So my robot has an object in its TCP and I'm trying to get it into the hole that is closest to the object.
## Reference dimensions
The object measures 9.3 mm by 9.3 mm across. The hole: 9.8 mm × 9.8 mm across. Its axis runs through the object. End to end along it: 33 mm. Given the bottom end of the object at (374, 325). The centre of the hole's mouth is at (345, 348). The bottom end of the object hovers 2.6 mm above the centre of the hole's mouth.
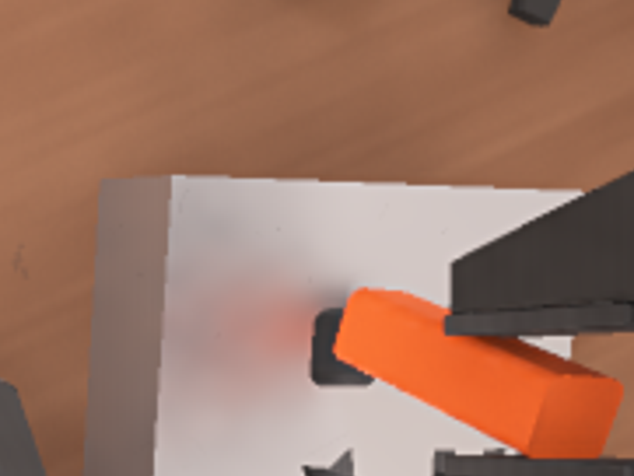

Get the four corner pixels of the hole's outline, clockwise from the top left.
(314, 308), (382, 309), (376, 387), (308, 387)
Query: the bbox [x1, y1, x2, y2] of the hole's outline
[308, 308, 382, 387]
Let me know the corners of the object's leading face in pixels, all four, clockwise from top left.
(352, 286), (418, 292), (395, 364), (330, 358)
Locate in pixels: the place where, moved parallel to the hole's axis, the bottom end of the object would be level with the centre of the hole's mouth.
(360, 324)
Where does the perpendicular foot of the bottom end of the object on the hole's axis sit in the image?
(359, 349)
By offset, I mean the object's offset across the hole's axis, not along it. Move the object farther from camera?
No
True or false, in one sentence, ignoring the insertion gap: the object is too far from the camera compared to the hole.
True, it is too far from the camera.
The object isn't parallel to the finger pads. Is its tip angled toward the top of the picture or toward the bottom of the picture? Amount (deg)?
up, 20°
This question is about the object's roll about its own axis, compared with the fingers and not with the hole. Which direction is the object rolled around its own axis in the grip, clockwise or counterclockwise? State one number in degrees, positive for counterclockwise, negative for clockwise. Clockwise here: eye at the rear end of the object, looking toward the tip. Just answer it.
-4
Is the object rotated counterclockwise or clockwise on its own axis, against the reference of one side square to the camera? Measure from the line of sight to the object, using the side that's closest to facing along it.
counterclockwise
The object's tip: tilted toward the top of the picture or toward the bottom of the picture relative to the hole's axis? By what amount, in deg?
up, 13°
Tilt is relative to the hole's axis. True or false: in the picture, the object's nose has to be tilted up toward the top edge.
False
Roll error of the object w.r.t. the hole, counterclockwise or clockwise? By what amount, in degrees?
clockwise, 4°
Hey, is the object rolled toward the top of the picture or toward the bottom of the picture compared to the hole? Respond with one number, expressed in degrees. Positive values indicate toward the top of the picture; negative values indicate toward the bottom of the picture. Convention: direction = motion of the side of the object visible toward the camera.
4
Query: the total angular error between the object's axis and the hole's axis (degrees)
13°
